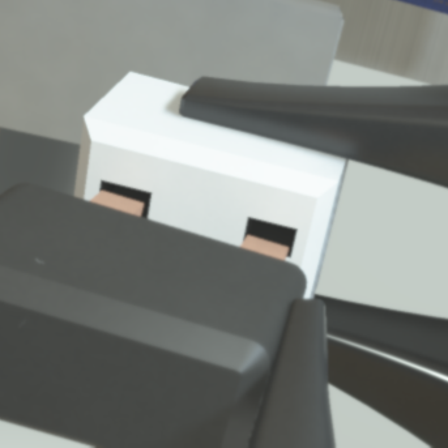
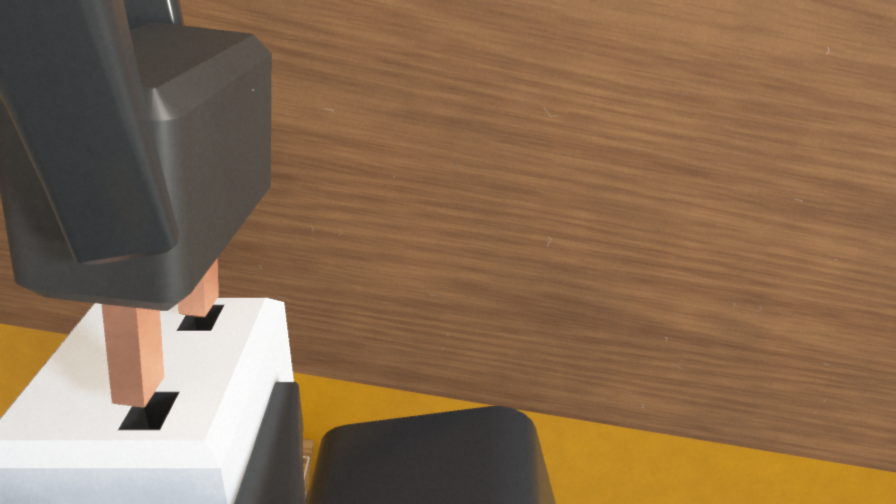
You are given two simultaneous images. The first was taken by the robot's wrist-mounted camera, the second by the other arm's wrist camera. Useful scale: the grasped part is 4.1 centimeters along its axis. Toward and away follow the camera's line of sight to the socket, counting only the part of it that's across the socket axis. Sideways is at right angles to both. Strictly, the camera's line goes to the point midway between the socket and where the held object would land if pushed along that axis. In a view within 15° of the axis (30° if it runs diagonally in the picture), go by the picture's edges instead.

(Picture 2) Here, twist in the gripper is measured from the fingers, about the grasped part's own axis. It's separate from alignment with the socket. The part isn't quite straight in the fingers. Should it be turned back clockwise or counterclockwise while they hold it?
It should be turned back counterclockwise, 16 degrees.

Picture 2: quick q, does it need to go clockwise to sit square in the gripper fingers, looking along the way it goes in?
no

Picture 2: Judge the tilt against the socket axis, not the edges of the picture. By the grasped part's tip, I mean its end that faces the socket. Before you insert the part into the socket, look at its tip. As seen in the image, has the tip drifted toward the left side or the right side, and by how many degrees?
The left side, 7 degrees

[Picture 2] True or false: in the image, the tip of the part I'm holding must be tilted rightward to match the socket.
True

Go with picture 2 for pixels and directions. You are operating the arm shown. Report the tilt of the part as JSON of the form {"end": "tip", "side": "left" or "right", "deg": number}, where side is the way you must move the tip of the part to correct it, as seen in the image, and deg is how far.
{"end": "tip", "side": "right", "deg": 7}

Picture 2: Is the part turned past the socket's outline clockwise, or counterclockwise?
clockwise
